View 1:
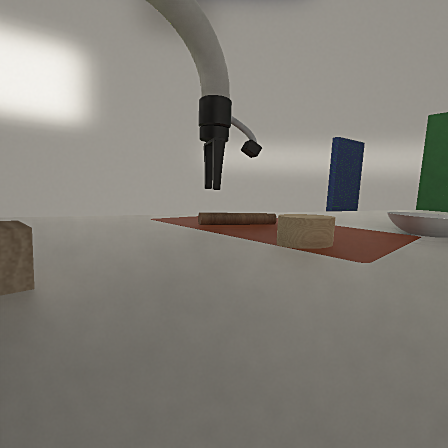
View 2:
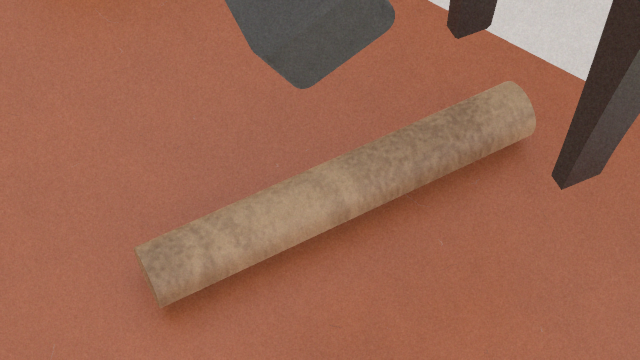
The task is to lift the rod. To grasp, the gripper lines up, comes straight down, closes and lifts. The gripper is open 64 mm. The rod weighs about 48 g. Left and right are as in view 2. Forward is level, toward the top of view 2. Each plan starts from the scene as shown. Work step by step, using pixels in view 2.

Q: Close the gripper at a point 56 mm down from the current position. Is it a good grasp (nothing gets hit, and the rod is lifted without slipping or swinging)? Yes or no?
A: Open fingertips: (452, 124) and (534, 250)
Their height above the table: 14 mm
Way in: a finger hits the rod at (467, 106).
Answer: No

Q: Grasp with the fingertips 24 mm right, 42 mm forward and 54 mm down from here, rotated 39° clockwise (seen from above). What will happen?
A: Open fingertips: (530, 158) and (551, 40)
Their height above the table: 17 mm
Way in: clear.
The fingers overlap it by 8 mm from their tips.
They only catch its edge, so the first finger pushes it aside.
Answer: A finger catches its edge, and pushes it aside.

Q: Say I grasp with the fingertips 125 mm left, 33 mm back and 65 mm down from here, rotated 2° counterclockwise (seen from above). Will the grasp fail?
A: Open fingertips: (138, 202) and (200, 337)
Their height above the table: 6 mm
Way in: clear.
The fingers overlap it by 19 mm from their tips.
Width at the pads: 24 mm
Once gripped, the pads press on it head-on.
Weight: about 48 g
Center of mass: (343, 188), 74 mm horizontally from the middle of where it's gripped
The pads can hold that.
Answer: No

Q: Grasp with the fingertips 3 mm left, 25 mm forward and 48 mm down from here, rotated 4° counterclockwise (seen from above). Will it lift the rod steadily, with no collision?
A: Open fingertips: (438, 67) and (528, 181)
Their height above the table: 22 mm
Way in: clear.
The fingers overlap it by 3 mm from their tips.
They meet a corner or a slope.
That's too steep for friction to hold.
Answer: No

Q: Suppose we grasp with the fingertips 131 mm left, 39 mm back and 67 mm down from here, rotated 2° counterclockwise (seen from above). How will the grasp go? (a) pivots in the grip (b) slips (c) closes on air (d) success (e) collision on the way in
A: Open fingertips: (123, 218) and (184, 356)
Their height above the table: 4 mm
Way in: clear.
The fingers overlap it by 21 mm from their tips.
Width at the pads: 24 mm
Once gripped, the pads press on it head-on.
Weight: about 48 g
Center of mass: (343, 188), 81 mm horizontally from the middle of where it's gripped
The pads can hold that.
Answer: d

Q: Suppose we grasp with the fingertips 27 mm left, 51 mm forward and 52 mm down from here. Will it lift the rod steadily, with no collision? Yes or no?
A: Open fingertips: (382, 22) and (454, 132)
Their height above the table: 19 mm
Way in: a finger hits the rod at (443, 128).
Answer: No
